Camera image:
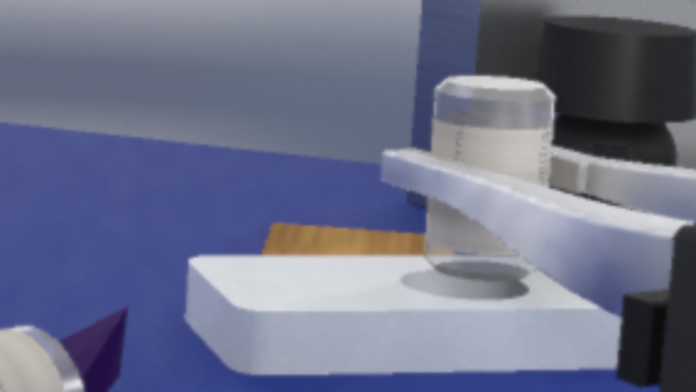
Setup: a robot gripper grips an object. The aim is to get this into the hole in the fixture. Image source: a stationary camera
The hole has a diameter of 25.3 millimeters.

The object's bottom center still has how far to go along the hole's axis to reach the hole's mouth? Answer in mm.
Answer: 2.8 mm

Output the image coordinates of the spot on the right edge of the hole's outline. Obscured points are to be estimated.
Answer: (529, 289)

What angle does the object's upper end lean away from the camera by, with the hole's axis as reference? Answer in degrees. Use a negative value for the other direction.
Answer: 1

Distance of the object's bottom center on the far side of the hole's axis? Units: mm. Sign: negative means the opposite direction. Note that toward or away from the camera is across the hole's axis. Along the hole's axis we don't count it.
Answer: 0.9

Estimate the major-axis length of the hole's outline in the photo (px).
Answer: 130

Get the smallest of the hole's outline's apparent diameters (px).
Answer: 29

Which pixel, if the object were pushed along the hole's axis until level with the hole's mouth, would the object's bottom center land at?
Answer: (481, 284)

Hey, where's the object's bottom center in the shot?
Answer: (483, 270)

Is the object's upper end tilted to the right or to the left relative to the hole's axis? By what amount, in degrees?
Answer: 1° left

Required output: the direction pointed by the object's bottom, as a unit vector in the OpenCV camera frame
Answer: [-0.06, 0.99, 0.14]

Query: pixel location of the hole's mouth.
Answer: (464, 284)

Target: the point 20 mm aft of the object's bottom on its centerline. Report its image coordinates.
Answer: (489, 169)

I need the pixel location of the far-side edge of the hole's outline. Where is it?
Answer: (466, 270)
